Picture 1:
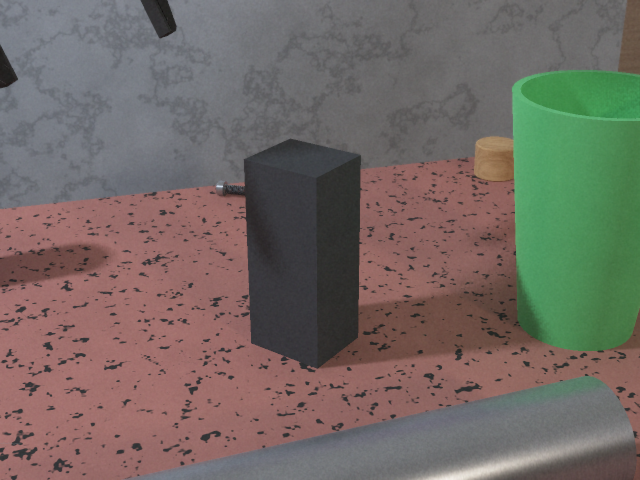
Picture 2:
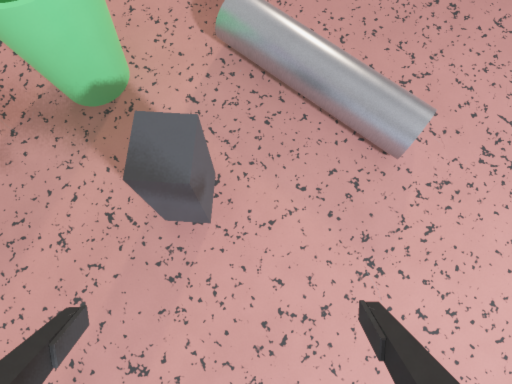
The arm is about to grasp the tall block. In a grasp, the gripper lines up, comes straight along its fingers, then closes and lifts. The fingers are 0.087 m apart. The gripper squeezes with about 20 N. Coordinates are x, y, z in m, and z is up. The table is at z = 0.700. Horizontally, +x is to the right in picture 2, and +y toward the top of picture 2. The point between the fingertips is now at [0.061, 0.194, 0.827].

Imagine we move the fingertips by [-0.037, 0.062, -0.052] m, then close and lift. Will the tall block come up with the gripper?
Yes

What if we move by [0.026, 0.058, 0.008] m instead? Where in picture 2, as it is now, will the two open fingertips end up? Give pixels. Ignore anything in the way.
[175, 139] and [425, 135]
